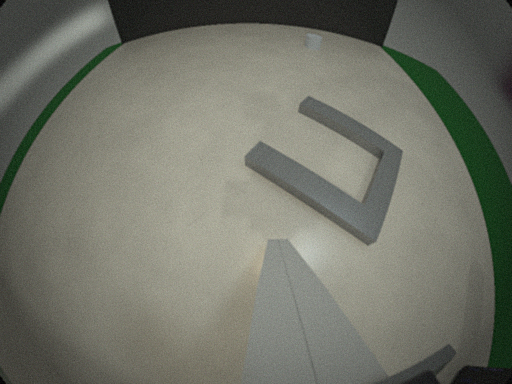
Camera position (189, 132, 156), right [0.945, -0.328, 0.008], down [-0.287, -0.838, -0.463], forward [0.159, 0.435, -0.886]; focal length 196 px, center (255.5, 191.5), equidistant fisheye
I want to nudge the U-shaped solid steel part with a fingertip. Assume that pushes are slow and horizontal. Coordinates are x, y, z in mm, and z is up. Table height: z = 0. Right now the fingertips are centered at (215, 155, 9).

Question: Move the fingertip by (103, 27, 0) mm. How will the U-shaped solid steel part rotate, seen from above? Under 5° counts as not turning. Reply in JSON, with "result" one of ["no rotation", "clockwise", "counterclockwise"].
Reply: {"result": "counterclockwise"}
